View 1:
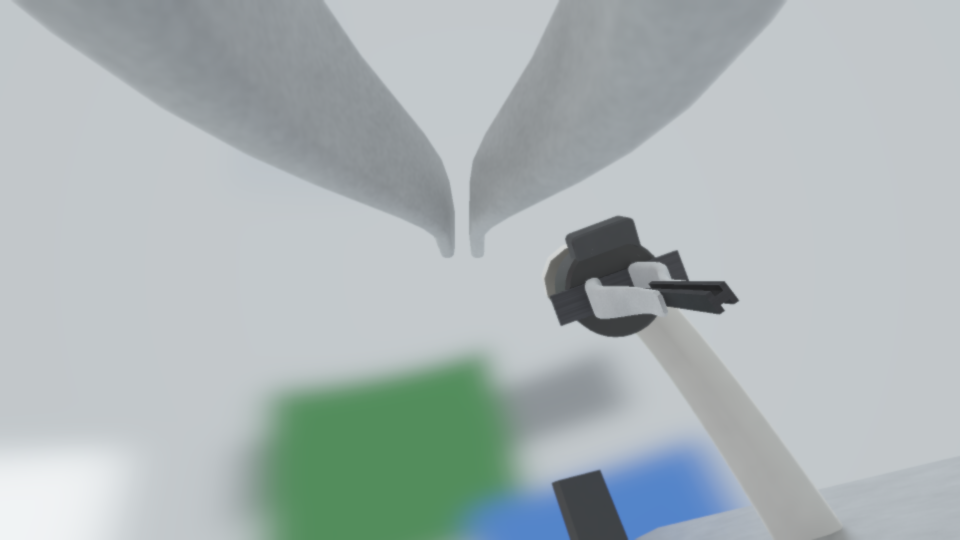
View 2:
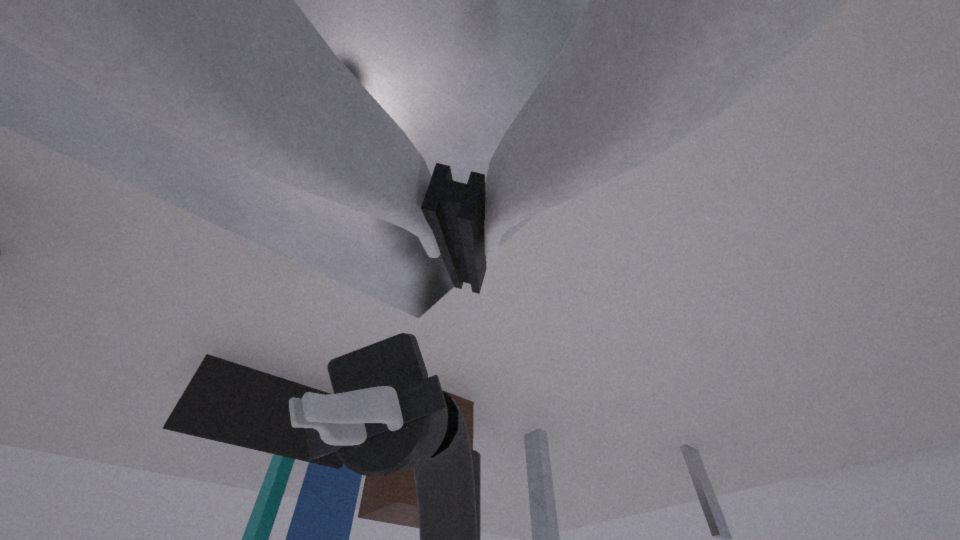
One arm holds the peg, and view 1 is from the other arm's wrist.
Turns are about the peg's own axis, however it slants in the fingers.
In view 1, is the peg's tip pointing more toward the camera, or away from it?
Toward
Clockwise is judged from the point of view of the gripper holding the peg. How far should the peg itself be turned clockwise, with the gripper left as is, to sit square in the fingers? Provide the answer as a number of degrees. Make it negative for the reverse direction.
-16
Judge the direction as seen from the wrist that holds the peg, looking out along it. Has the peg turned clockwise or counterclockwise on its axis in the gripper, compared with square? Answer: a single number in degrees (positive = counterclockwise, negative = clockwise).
-16
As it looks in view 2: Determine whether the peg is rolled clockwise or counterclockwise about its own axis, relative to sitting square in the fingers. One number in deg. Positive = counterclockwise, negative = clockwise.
-16
